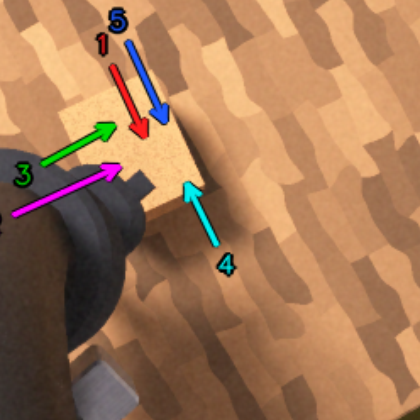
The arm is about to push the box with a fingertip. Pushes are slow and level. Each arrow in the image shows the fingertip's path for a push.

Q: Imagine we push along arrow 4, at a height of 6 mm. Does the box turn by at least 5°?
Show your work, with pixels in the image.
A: The push goes from (216, 244) to (187, 184).
In the image, it goes mostly up.
The center of mass is at (135, 157). Projected to the push's height, it's at (138, 164).
The push's line passes right of the center of mass.
Pushing up, right of the center of mass, turns it counterclockwise.
Answer: Yes
